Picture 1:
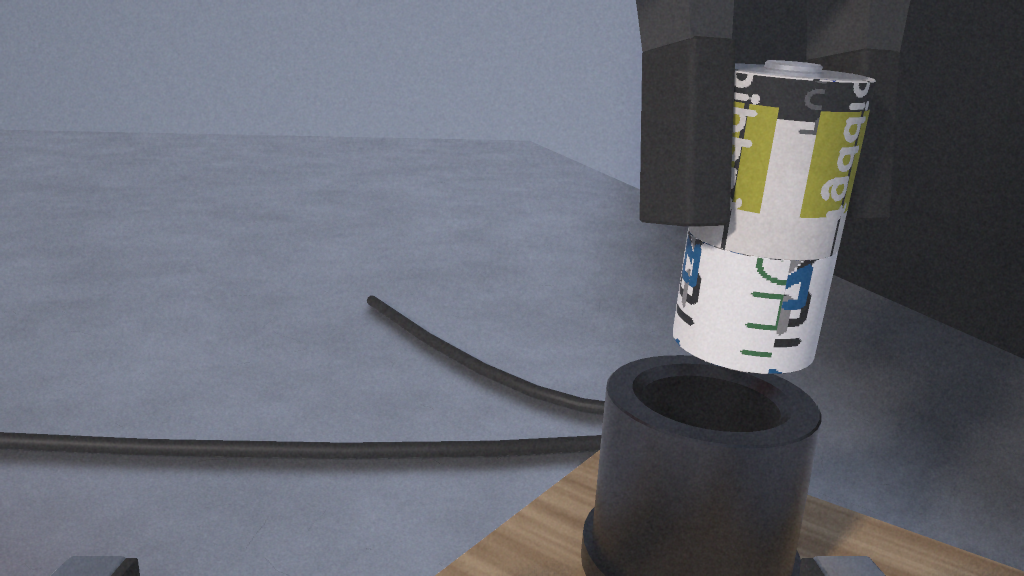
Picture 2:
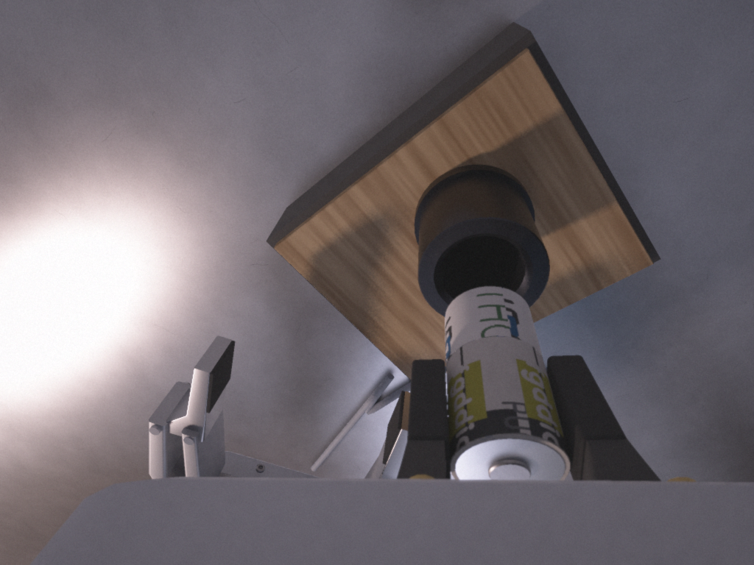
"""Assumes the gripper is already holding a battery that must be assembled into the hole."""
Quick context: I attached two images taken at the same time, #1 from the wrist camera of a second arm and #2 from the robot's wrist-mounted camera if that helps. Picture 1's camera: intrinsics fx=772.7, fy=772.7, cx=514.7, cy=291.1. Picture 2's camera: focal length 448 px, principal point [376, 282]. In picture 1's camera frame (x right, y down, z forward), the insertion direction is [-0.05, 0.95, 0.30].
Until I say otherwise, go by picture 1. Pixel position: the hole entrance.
[711, 394]
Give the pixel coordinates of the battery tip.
[741, 344]
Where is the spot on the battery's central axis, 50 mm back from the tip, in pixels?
[792, 70]
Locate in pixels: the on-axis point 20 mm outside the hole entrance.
[724, 300]
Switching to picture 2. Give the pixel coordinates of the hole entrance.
[482, 276]
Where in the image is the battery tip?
[486, 318]
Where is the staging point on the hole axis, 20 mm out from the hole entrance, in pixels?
[489, 314]
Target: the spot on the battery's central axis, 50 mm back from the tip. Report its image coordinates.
[509, 469]
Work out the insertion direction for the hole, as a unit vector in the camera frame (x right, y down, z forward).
[0.09, -0.56, 0.82]
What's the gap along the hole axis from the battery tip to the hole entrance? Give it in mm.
13.6 mm
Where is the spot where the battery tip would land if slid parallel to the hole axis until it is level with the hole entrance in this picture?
[482, 293]
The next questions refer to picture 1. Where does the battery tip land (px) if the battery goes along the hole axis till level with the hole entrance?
[731, 409]
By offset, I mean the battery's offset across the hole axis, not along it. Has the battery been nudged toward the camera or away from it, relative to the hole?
Toward it
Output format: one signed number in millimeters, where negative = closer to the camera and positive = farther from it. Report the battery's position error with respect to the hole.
-5.2
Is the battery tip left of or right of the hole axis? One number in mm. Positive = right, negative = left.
4.3
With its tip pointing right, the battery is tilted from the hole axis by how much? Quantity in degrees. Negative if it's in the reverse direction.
-2
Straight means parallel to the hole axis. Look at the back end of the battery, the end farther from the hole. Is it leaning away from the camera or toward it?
Toward it
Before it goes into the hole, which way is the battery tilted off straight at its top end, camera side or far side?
Camera side
